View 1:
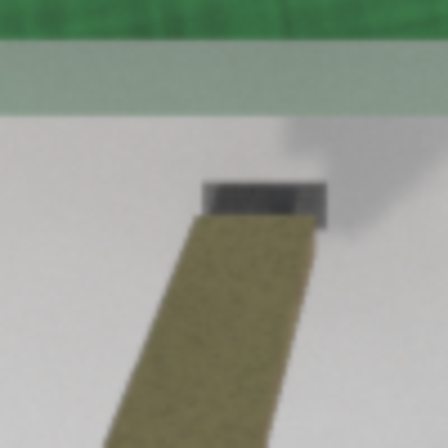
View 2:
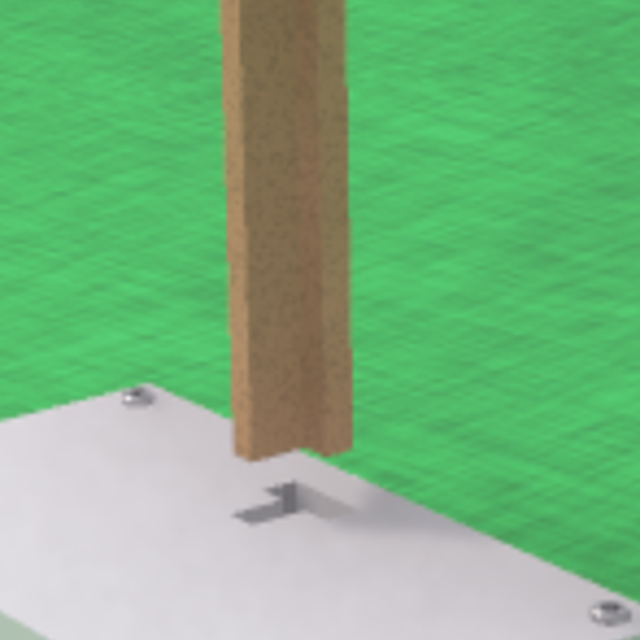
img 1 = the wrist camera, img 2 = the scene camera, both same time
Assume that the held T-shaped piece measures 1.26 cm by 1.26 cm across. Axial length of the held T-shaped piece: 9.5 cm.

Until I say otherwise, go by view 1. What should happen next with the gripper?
It's lined up and straight, so slide it straight in.
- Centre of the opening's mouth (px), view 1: (264, 244)
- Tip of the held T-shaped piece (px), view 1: (255, 275)
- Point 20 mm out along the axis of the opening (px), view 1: (240, 323)
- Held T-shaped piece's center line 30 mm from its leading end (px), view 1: (213, 408)
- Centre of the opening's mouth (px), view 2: (284, 507)
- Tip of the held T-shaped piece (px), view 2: (282, 448)
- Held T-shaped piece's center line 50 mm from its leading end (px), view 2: (273, 67)
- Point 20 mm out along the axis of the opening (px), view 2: (281, 360)
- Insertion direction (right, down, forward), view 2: [0.08, 0.93, 0.35]
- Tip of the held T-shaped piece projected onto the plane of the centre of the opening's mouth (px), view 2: (284, 507)
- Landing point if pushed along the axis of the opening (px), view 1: (264, 245)
